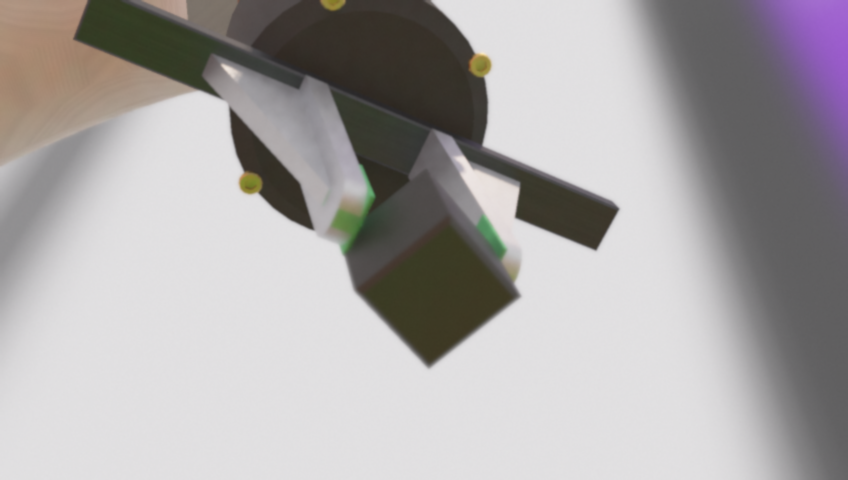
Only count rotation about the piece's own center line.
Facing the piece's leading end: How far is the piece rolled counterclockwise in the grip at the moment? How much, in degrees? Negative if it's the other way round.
-26

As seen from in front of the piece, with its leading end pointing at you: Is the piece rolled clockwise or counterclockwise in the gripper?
clockwise
